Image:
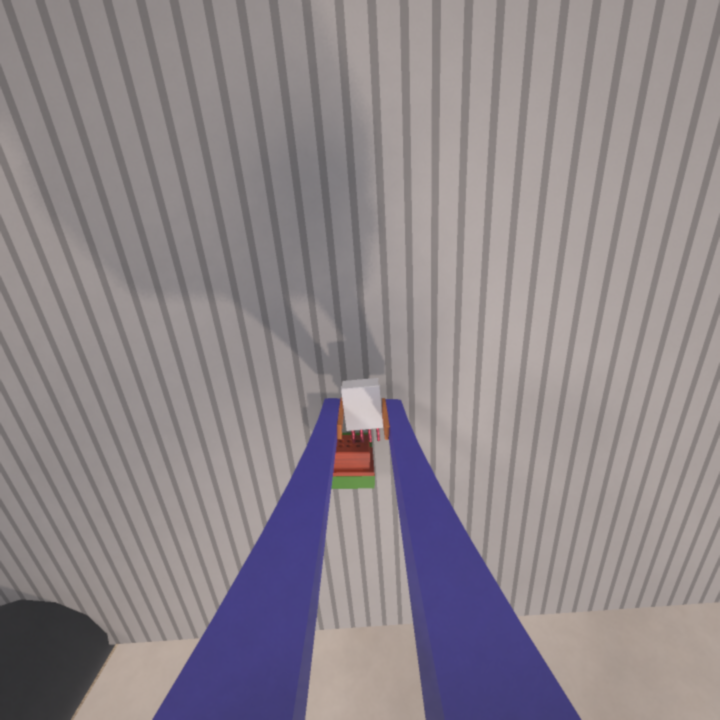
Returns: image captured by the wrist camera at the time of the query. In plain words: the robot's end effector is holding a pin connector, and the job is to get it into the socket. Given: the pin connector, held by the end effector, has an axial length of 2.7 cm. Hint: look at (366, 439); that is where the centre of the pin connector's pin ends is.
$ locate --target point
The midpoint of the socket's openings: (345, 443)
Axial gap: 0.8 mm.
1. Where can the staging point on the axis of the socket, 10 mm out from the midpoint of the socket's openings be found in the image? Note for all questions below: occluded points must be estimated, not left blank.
(345, 422)

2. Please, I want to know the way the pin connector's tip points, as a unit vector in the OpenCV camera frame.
[0.09, 0.93, 0.35]

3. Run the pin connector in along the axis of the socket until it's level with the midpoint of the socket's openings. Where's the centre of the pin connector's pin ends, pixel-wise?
(366, 440)

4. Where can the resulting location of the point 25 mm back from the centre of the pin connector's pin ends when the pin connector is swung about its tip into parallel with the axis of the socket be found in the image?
(366, 386)

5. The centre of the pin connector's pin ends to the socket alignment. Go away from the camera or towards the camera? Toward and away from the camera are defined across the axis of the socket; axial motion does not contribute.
Towards

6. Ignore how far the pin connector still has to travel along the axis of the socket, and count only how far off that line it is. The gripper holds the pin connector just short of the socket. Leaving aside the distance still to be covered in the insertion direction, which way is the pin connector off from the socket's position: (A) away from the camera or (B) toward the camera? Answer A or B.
A

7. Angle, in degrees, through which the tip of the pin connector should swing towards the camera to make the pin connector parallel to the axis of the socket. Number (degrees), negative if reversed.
0

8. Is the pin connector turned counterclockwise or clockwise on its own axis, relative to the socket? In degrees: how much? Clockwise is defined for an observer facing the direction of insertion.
Clockwise, 1 deg

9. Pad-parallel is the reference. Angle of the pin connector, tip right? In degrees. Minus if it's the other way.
+7

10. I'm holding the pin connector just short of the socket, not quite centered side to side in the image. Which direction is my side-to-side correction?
Leftward.

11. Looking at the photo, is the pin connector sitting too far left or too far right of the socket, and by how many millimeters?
Too far right, 9.0 mm

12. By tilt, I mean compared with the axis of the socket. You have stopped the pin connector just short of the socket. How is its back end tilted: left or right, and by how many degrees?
Left, 6°

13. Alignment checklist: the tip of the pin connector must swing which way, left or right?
left
